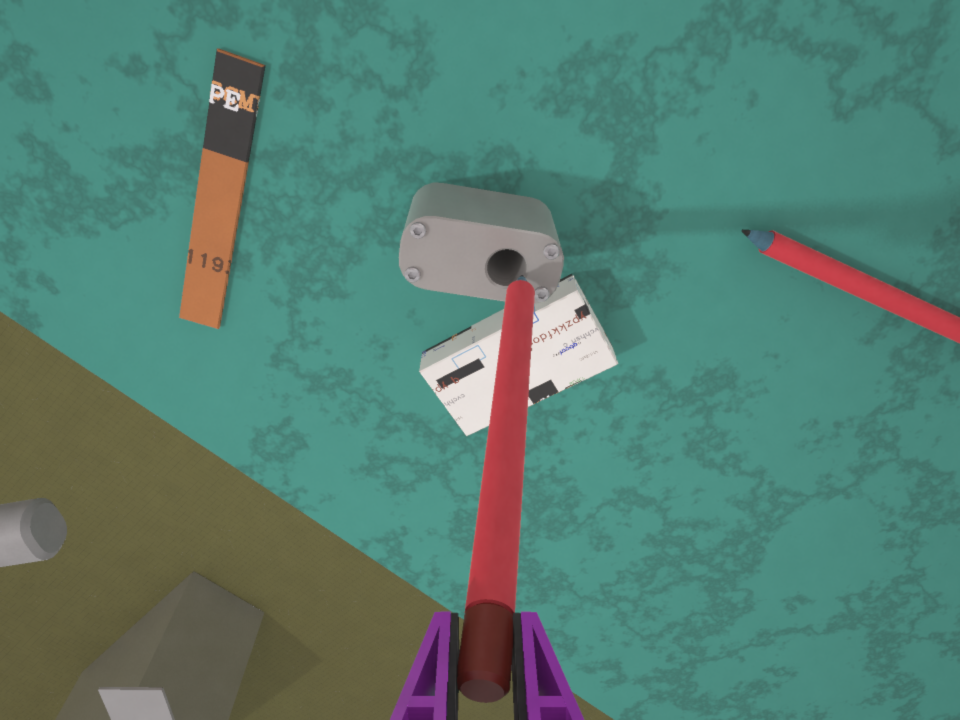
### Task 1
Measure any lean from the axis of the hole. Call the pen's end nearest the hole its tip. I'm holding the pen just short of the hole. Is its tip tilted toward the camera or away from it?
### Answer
Toward the camera.

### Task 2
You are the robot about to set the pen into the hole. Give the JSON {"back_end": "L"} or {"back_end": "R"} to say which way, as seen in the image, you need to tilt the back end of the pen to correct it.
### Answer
{"back_end": "R"}

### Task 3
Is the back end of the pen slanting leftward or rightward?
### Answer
It slants leftward.

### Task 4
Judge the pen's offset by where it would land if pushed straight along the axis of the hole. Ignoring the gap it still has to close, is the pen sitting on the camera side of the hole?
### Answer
No

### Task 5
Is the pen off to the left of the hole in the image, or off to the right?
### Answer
It's off to the right.

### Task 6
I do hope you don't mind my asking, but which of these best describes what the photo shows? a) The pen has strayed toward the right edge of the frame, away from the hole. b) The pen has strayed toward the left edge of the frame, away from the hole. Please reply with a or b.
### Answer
a
